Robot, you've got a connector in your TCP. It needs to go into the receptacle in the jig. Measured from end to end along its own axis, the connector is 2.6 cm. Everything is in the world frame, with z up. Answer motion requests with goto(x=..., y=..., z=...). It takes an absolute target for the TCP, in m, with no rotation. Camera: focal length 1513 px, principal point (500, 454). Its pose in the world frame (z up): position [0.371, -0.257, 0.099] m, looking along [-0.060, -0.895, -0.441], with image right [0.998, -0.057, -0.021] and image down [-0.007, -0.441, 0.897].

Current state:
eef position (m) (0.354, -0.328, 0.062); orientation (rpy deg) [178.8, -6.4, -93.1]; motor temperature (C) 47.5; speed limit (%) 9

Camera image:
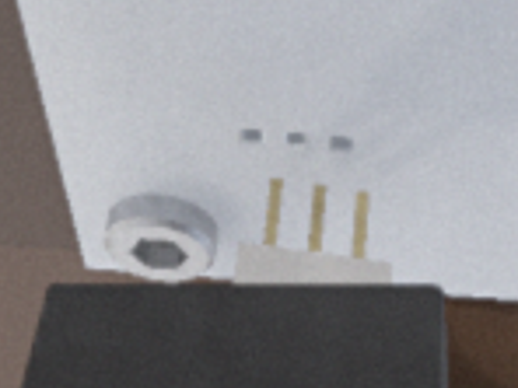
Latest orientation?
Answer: [178.8, -6.4, -93.1]

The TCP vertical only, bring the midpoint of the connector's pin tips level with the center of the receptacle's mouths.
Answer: goto(x=0.354, y=-0.328, z=0.061)
